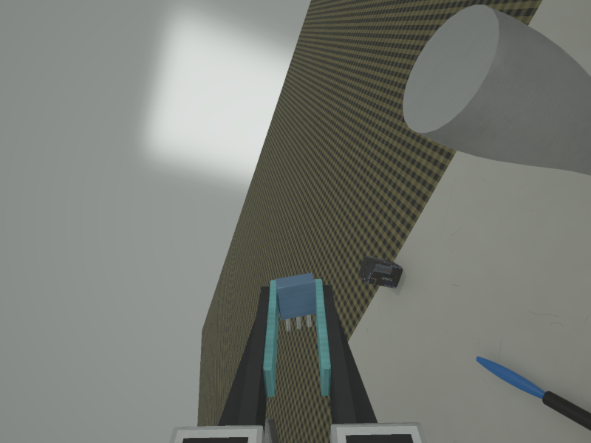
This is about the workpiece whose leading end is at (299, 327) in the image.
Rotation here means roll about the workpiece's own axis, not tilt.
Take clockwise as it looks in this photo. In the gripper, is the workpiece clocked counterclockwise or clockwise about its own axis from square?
Counterclockwise
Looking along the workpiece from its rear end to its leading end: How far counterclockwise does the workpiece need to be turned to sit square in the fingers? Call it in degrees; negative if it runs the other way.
-11
